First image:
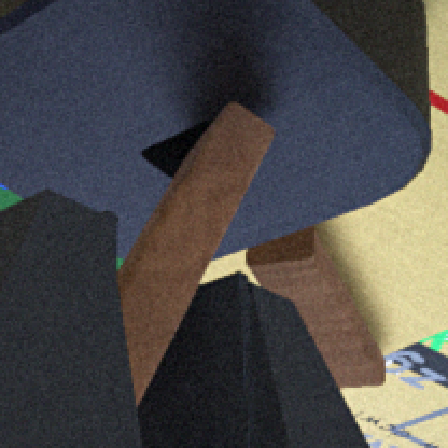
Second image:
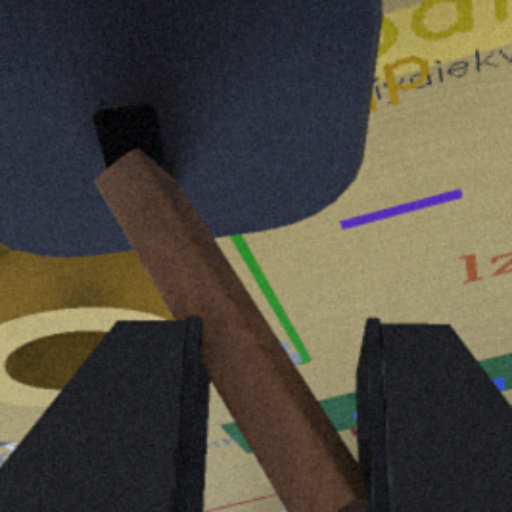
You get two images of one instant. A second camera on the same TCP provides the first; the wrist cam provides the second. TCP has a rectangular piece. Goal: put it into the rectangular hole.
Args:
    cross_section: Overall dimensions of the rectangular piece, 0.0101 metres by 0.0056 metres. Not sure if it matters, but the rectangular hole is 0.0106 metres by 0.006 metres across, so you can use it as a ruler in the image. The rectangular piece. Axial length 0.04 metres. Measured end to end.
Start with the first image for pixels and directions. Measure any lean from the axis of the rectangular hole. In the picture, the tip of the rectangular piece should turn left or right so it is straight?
left
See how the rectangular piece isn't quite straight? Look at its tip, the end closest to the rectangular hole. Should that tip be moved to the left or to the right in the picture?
Left
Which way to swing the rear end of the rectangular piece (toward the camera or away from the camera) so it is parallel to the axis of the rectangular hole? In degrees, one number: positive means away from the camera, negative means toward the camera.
14.4
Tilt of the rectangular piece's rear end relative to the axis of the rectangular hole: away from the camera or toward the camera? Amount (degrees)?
toward, 14.4°
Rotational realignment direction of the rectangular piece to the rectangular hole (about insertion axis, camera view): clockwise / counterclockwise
clockwise
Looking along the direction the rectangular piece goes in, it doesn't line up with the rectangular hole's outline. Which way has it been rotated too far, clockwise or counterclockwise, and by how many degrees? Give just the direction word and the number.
counterclockwise 23.0
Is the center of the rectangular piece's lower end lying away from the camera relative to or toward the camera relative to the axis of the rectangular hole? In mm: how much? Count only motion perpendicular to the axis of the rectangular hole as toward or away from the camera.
toward, 3.5 mm
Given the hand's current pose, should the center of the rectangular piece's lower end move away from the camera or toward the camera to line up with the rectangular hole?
away
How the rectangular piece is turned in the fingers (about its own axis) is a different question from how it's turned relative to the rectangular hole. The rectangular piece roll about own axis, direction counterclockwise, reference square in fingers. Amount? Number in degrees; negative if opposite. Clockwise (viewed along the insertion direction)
23.4
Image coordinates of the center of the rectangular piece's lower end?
(229, 146)
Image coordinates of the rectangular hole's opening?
(192, 150)
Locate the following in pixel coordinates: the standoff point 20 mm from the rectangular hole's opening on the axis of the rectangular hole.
(170, 320)
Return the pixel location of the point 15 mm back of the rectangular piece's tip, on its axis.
(177, 239)
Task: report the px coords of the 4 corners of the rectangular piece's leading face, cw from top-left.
(231, 98), (278, 131), (227, 191), (183, 160)
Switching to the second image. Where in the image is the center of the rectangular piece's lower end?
(138, 183)
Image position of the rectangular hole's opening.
(130, 141)
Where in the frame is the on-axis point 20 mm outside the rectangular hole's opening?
(151, 322)
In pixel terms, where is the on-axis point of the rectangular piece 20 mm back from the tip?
(232, 336)
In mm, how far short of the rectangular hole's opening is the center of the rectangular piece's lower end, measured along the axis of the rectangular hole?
1.6 mm
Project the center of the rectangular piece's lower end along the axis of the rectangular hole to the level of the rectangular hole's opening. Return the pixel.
(137, 170)
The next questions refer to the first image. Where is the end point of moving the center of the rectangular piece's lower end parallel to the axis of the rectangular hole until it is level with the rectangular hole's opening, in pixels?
(230, 134)
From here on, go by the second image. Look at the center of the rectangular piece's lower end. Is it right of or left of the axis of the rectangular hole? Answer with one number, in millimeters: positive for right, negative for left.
0.3
